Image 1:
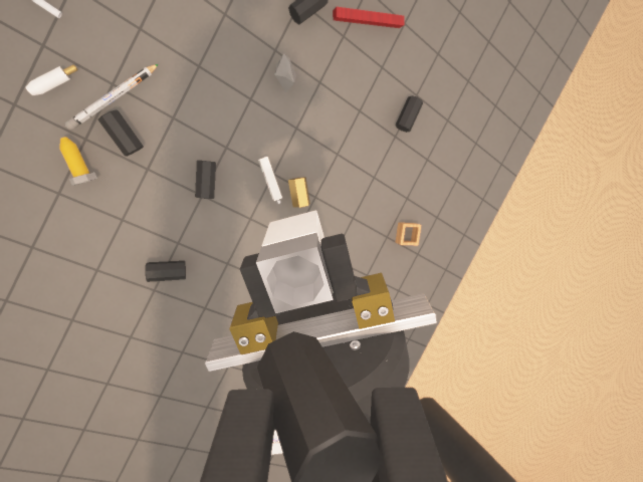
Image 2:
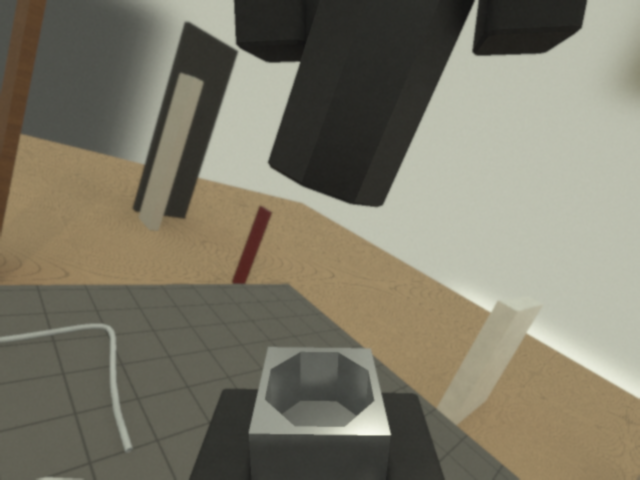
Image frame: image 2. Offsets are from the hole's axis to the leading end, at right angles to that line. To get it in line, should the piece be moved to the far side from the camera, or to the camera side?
To the far side from the camera, 3.0 mm.
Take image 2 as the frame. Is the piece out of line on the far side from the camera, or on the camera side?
On the camera side, 3.0 mm.
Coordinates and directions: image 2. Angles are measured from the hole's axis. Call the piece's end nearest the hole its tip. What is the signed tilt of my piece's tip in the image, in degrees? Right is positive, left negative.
-20°
